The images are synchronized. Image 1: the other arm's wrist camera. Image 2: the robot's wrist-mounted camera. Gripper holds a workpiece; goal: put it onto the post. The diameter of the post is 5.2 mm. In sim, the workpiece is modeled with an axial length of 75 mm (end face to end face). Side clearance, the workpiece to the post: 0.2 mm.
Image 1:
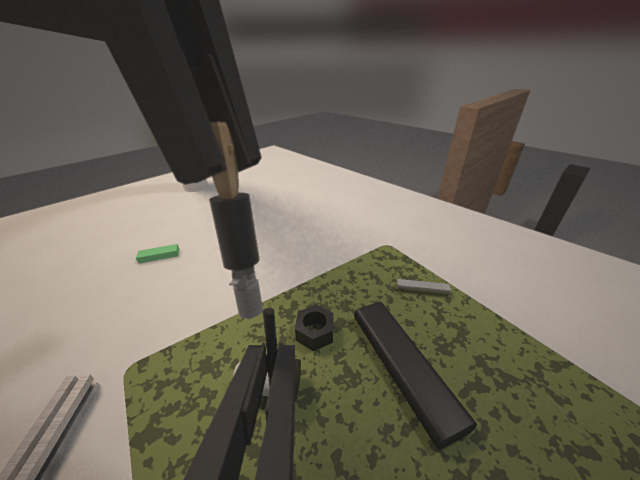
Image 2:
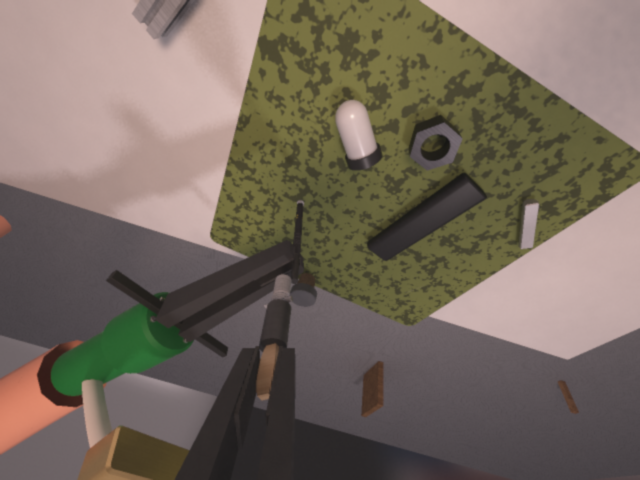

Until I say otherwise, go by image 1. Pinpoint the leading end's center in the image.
x=250, y=311
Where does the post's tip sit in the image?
x=268, y=311
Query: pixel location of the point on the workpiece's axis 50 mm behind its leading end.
x=229, y=196
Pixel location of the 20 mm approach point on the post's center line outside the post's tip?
x=264, y=271
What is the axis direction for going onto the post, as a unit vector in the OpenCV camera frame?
[0.01, 0.92, 0.38]
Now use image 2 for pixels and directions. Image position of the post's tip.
x=294, y=281
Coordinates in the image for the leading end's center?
x=283, y=280
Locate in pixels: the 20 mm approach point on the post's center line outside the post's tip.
x=292, y=304
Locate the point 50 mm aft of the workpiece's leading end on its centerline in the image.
x=272, y=347
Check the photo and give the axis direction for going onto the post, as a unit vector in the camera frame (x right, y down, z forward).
[-0.02, -0.60, 0.80]
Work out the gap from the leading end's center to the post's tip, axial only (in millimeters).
2.6 mm
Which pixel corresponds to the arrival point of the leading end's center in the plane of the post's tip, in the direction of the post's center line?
x=283, y=277
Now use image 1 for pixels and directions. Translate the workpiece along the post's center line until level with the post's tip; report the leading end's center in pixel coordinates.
x=251, y=316
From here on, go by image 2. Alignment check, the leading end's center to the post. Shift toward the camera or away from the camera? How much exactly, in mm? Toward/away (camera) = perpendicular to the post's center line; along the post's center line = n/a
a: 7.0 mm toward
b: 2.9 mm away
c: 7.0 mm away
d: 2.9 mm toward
b
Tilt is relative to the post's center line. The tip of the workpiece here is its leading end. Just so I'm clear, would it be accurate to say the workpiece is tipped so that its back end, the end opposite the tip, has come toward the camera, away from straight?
Yes
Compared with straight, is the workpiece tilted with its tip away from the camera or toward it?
It's tilted with its tip away from the camera.
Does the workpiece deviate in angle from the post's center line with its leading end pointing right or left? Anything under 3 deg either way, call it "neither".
neither
